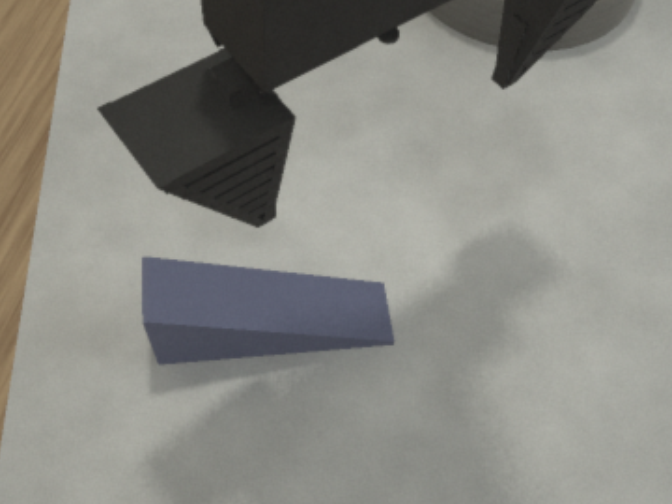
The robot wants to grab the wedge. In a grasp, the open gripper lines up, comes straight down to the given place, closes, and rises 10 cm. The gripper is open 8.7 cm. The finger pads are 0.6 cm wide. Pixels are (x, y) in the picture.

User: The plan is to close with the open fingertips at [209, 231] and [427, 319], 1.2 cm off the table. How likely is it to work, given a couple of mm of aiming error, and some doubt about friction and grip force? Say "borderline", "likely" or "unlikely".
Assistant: unlikely
